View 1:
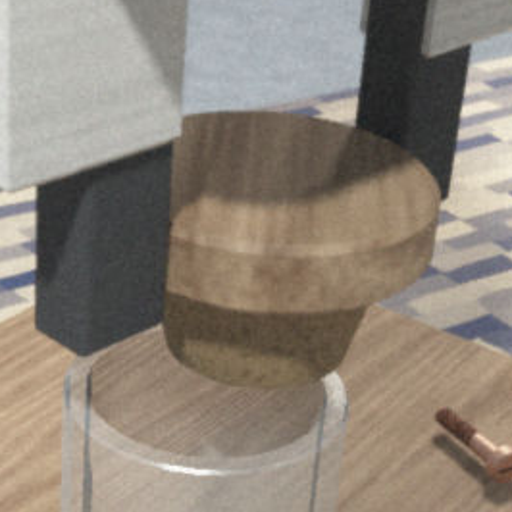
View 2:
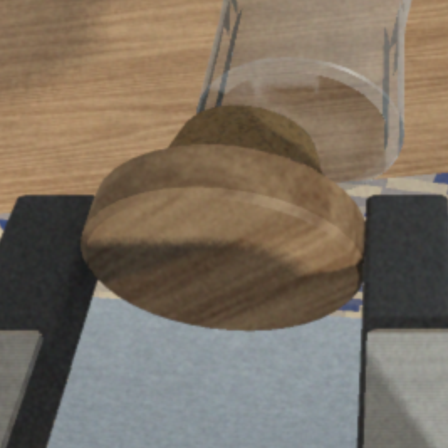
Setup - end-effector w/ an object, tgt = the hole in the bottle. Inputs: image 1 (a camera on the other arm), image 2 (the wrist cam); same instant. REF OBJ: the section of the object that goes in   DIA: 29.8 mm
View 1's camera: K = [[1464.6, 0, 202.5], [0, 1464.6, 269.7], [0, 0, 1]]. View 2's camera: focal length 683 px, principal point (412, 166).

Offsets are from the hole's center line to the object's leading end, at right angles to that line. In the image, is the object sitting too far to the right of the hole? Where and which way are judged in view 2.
No
